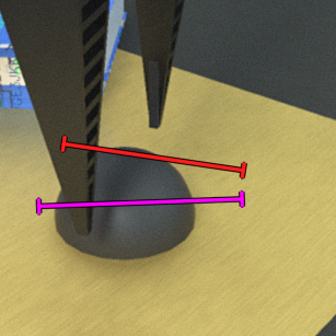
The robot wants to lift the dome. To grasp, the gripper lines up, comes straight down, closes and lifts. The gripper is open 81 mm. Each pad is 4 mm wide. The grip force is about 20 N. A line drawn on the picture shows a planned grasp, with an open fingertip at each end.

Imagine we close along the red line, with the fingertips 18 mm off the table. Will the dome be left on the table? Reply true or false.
true
